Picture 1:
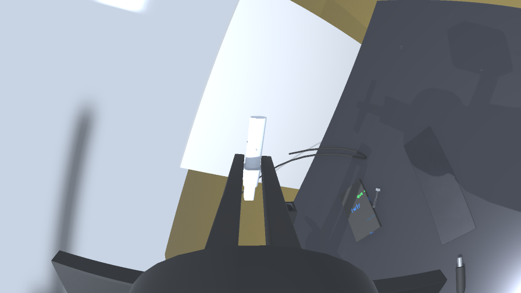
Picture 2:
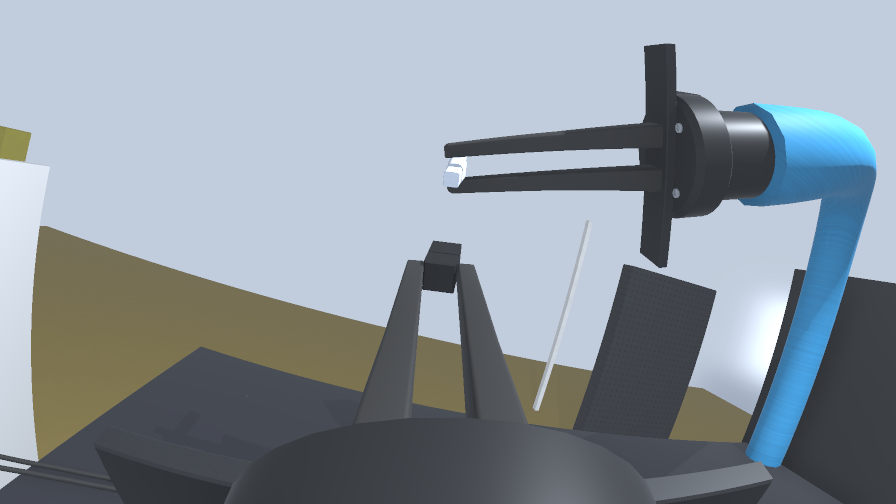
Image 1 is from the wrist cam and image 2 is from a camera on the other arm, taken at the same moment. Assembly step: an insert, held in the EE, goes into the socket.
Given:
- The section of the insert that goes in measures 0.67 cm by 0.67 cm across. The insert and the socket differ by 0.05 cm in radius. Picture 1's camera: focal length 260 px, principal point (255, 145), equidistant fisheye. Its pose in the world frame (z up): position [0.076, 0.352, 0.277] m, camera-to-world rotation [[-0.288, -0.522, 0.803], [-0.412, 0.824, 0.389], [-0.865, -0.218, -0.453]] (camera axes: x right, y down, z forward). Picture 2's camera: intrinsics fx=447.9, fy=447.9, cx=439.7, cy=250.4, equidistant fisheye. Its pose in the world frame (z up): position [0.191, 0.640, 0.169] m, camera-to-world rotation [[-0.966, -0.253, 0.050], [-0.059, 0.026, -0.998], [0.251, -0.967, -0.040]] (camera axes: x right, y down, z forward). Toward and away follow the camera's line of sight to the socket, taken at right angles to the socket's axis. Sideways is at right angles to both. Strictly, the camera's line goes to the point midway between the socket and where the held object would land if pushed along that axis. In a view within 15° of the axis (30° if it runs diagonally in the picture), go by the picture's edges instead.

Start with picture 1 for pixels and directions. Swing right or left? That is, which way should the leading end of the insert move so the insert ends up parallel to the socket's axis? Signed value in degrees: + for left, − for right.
0

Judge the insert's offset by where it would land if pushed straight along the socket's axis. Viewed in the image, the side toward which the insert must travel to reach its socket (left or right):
Right

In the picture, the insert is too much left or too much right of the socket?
Too much left

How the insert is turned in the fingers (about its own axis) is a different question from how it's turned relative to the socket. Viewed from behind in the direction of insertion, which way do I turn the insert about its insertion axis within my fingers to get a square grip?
Clockwise

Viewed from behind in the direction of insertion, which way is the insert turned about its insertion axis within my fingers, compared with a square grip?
Anticlockwise

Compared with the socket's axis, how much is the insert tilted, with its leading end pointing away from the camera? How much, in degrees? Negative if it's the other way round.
0

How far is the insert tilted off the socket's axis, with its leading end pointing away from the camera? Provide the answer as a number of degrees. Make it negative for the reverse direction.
0

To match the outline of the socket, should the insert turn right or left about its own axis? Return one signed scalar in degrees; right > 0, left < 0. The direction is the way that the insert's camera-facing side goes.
-1

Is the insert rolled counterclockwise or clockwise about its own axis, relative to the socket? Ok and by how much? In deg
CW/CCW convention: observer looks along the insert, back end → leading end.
counterclockwise, 1 degree

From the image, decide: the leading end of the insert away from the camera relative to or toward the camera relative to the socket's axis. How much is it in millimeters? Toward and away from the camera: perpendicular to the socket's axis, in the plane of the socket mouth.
toward, 8.2 mm

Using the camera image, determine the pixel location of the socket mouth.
(287, 206)

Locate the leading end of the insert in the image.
(248, 197)

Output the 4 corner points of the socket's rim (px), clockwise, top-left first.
(281, 203), (291, 203), (294, 210), (284, 210)

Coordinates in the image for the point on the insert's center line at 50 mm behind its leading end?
(256, 135)

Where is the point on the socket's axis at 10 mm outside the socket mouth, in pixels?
(290, 196)

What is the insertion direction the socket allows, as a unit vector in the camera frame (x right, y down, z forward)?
[-0.11, 0.85, 0.51]

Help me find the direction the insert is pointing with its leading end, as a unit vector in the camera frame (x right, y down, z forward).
[-0.11, 0.86, 0.51]

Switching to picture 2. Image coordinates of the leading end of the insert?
(451, 179)

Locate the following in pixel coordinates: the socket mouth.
(446, 255)

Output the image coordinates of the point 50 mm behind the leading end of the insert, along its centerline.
(461, 161)

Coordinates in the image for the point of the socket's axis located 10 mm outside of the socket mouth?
(449, 247)

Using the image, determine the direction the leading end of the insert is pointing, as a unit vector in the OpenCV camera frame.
[-0.13, 0.34, -0.93]

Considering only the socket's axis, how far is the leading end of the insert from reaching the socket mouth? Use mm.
9.1 mm

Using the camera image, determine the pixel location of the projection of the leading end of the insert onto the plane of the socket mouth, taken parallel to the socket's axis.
(448, 183)

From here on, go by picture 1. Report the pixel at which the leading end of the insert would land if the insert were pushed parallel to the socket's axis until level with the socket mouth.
(247, 206)

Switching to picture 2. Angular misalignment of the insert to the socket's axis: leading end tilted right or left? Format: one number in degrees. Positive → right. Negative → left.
0

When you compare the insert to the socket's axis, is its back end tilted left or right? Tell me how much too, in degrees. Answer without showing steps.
0 degrees
